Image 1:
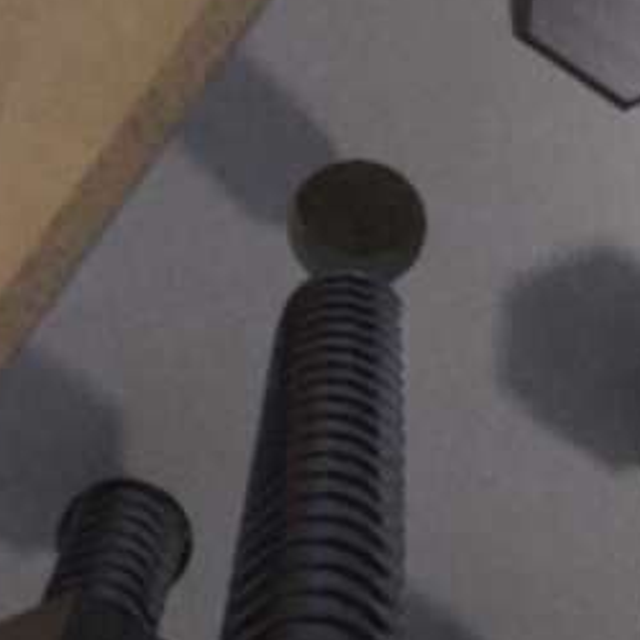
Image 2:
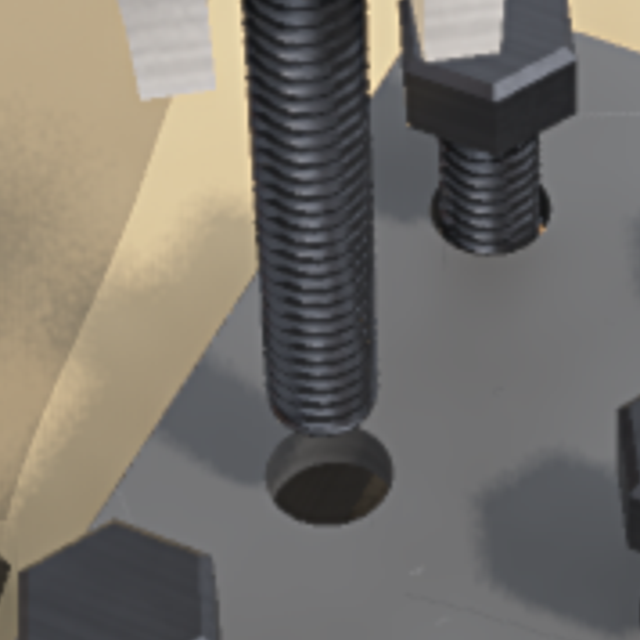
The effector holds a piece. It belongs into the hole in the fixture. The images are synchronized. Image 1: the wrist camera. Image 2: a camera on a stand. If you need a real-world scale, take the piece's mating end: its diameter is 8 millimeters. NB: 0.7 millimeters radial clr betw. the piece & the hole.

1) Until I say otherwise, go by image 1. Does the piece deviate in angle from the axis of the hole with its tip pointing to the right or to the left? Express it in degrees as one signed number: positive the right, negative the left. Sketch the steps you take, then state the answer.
Tip at (343, 326)
20 mm back along its center line: (320, 552)
If it were straight, that would be at (309, 550)
The difference has a component of 11.6 px to the right
At about 21.63 px/mm, that's 11.6 / 21.63 = 0.5 mm
Its back end leans asin(0.5 / 20) = 1° that way, so its tip points to the left
Answer: -1

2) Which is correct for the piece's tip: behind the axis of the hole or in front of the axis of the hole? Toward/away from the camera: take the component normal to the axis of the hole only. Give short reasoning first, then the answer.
Image 1: tip at (343, 326), hole at (356, 226)
Image 2: tip at (322, 396), hole at (329, 473)
Let g be the gap along the axis, d the offset away from image 1's camera, and s the offset to the right in image 1
s ≈ 0.1 mm
In image 1 it looks 5.7 mm out along the axis: 0.43 g + 0.9 d = 5.7
In image 2 it looks 5.5 mm out along the axis: 0.6 g - 0.8 d - 0.06 s = 5.5
Solving: g = 10.8 mm, d = 1.2 mm
Answer: Behind
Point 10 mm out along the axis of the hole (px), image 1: (345, 300)
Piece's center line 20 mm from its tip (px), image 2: (313, 207)
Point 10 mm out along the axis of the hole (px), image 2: (321, 389)
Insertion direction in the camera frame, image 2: [0.01, 0.60, 0.80]
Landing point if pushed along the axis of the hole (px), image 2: (330, 487)
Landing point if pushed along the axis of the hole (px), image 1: (355, 243)

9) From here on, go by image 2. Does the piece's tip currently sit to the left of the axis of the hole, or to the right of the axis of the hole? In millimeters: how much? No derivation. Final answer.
0.0 mm
